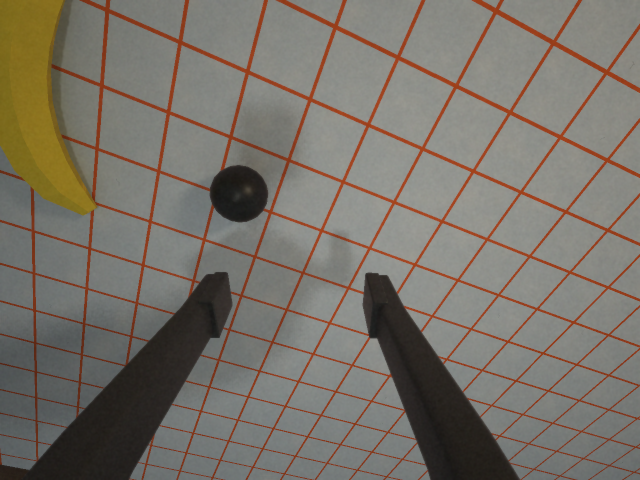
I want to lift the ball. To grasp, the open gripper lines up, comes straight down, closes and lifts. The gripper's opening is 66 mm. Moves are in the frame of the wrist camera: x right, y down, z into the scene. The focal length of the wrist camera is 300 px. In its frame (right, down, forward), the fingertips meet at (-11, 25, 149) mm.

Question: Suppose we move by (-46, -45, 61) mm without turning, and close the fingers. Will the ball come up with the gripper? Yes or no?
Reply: Yes
